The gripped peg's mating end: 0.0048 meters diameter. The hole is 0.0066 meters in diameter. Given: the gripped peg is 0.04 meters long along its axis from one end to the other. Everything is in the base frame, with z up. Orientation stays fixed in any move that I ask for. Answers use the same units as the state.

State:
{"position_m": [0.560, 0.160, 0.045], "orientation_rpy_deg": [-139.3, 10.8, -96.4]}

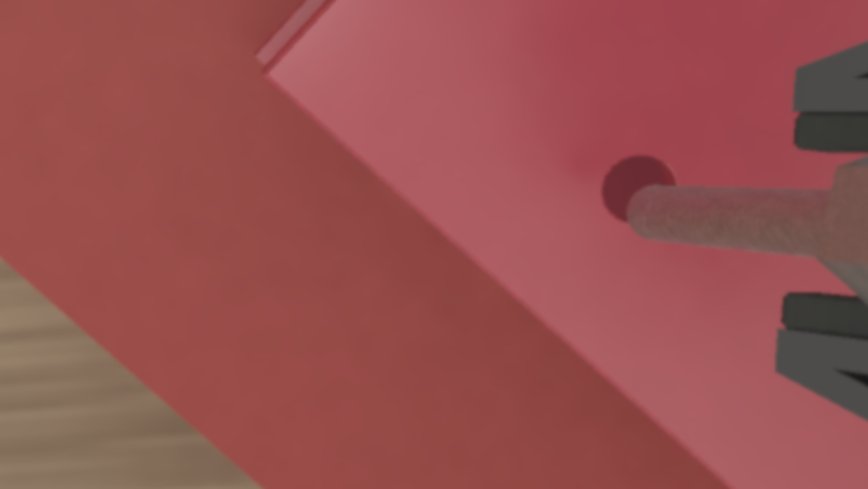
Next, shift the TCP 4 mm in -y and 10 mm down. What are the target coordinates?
[0.560, 0.156, 0.035]

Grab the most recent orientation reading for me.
[-139.3, 10.8, -96.4]
